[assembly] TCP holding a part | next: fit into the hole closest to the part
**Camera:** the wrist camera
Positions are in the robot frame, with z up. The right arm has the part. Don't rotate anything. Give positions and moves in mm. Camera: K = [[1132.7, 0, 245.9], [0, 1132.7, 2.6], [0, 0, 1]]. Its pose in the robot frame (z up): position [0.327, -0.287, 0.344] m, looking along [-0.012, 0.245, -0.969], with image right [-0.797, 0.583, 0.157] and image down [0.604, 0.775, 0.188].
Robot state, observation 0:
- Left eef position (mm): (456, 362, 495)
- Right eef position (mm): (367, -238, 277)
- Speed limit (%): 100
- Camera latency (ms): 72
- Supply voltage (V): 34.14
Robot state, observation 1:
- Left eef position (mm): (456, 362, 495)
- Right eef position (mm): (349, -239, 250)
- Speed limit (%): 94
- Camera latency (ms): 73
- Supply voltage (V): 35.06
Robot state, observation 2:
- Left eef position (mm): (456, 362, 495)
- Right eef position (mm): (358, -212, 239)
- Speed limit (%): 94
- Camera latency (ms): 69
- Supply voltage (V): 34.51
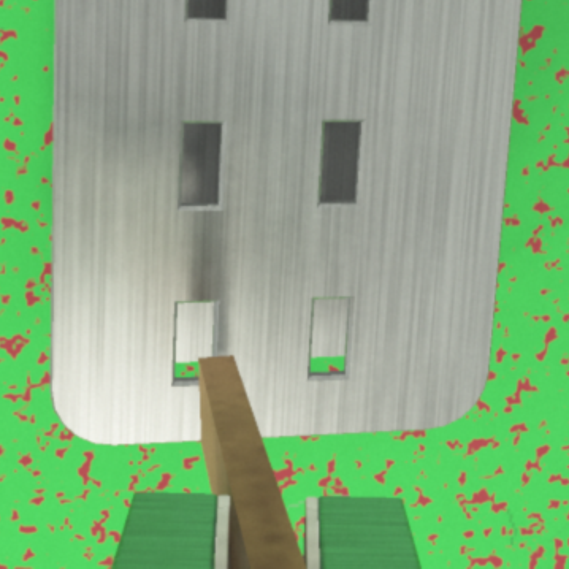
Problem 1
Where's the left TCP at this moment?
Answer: (456, 362, 495)
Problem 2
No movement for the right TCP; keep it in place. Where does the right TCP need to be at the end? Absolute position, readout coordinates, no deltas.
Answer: (358, -212, 239)
